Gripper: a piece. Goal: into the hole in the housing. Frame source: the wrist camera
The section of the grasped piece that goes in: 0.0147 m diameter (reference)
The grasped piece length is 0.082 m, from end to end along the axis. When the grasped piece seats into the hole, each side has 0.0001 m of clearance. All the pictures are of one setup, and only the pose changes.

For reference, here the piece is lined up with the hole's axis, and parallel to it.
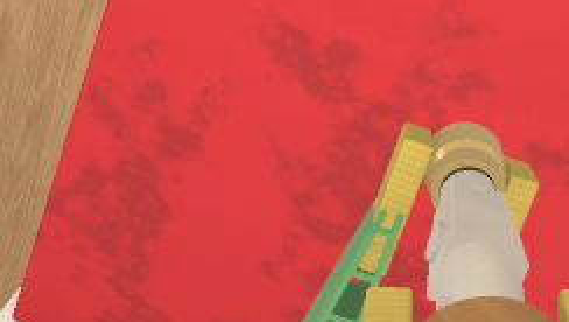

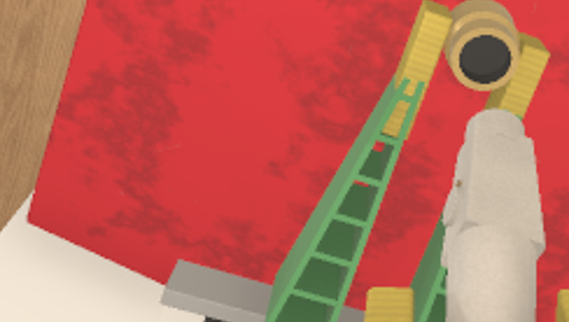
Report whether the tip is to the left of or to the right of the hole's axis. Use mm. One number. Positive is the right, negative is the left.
-1.5

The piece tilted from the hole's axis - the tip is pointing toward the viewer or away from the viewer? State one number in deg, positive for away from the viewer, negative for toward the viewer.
-12

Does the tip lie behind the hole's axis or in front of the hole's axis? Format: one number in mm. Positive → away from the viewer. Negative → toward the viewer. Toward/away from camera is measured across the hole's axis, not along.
6.6
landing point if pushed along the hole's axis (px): x=484, y=81
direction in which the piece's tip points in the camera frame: [0.09, -0.59, 0.81]

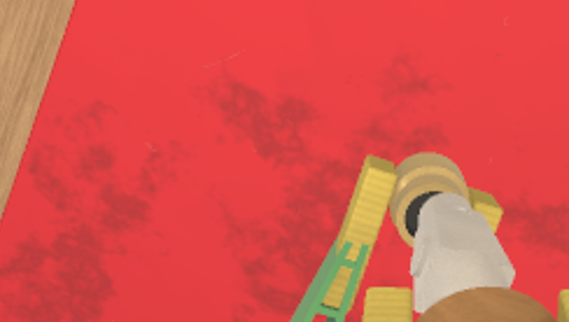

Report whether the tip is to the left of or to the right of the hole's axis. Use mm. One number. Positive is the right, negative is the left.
3.3

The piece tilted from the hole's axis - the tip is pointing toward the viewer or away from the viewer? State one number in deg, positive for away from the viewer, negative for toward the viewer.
0
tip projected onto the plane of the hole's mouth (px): x=446, y=218
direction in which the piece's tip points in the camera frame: [-0.08, -0.19, 0.98]

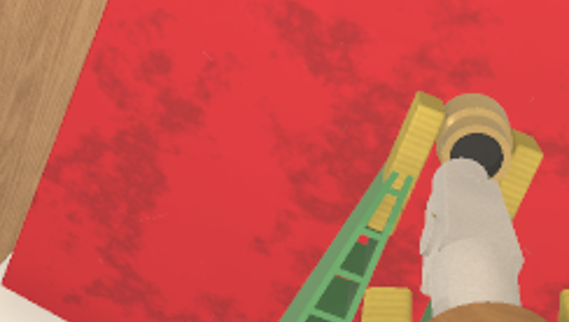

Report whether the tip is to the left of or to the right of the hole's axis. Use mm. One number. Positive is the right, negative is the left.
-5.0

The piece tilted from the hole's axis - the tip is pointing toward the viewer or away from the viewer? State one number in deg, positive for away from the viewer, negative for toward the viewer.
-4
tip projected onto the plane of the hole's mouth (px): x=458, y=159
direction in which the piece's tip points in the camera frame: [-0.02, -0.36, 0.93]
